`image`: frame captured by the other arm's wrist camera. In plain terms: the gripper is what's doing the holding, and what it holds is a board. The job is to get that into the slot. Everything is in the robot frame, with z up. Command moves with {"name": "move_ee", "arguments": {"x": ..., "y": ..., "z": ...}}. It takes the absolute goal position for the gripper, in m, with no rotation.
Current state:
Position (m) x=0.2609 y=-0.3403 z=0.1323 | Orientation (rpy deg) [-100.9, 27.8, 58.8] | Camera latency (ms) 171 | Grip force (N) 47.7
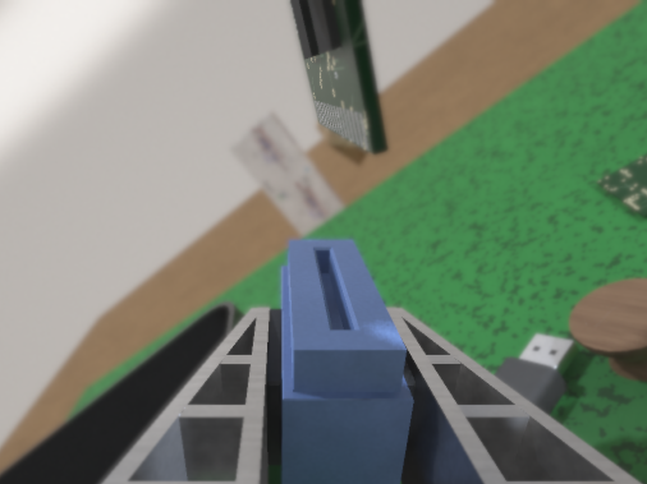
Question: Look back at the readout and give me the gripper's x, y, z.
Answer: x=0.2609 y=-0.3403 z=0.1323

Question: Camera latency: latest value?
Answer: 171 ms
